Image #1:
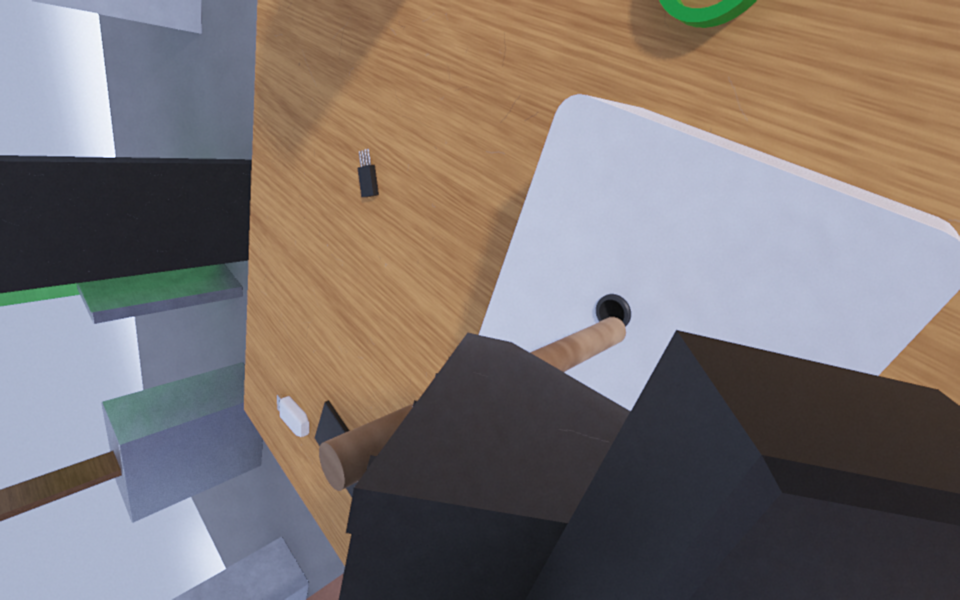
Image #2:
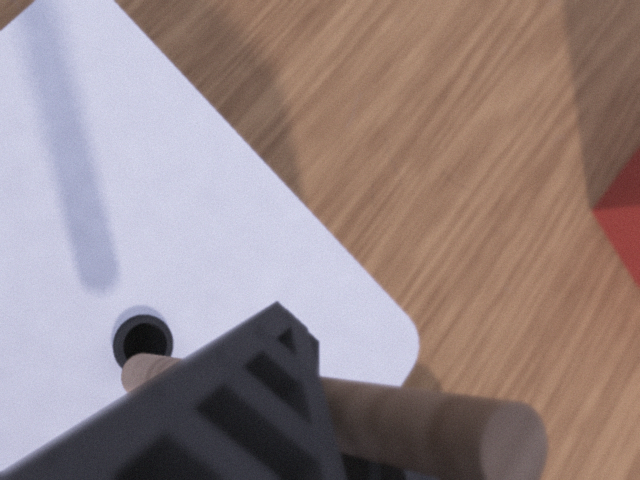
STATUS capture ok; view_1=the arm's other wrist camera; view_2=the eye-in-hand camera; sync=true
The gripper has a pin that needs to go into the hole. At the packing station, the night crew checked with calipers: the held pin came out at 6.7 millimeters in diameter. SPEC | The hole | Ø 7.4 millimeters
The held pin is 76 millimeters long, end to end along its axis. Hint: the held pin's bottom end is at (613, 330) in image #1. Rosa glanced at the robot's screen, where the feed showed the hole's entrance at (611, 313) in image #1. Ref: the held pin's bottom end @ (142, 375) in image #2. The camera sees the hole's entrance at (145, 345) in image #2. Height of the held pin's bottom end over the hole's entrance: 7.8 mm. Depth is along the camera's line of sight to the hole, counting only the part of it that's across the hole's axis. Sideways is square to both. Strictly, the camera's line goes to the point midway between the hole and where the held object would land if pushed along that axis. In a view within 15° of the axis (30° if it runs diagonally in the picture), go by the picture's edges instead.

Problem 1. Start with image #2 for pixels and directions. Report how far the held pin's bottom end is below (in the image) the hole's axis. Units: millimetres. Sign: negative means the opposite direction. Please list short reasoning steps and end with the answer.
Tip at (142, 375), hole at (145, 345)
Gap along the axis ≈ 7.8 mm
Pushed straight in, it lands at (125, 371)
Its miss has a component of 29.3 px toward the bottom of the picture
Scale that way ≈ 6.37 px/mm
Offset = 29.3 / 6.37 = 4.6 mm
So: 4.6

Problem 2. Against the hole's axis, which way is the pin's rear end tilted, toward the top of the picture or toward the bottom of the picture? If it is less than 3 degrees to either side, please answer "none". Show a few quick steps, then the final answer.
Tip at (142, 375)
50 mm back along its center line: (320, 410)
If it were straight, that would be at (316, 422)
The difference has a component of 12.3 px toward the top of the picture
At about 10.45 px/mm, that's 12.3 / 10.45 = 1.2 mm
Its rear end leans asin(1.2 / 50) = 1° that way, so its tip points toward the bottom of the picture
So: none

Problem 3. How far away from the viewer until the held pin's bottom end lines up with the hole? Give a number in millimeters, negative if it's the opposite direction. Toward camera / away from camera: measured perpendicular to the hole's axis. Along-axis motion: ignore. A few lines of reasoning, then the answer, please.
Image #2: tip at (142, 375), hole at (145, 345)
Image #1: tip at (613, 330), hole at (611, 313)
Let g be the gap along the axis, d the offset away from image #2's camera, and s the offset downward in image #2
s ≈ 4.6 mm
In image #2 it looks 0.5 mm out along the axis: 0.34 g + 0.94 d - 0.05 s = 0.5
In image #1 it looks 1.4 mm out along the axis: 0.51 g - 0.42 d - 0.75 s = 1.4
Solving: g = 7.8 mm, d = -2.1 mm
So: 2.1

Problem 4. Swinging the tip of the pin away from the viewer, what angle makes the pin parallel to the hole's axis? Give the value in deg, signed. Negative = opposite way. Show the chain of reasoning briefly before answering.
Tip at (142, 375)
50 mm back along its center line: (320, 410)
If it were straight, that would be at (316, 422)
The difference has a component of 1.6 px away from the viewer
At about 8.6 px/mm, that's 1.6 / 8.6 = 0.2 mm
Its rear end leans asin(0.2 / 50) = 0° that way
So: 0
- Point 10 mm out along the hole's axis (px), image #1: (592, 321)
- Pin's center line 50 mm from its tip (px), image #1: (469, 399)
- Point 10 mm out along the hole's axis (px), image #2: (168, 349)
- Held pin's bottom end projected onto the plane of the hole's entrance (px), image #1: (627, 323)
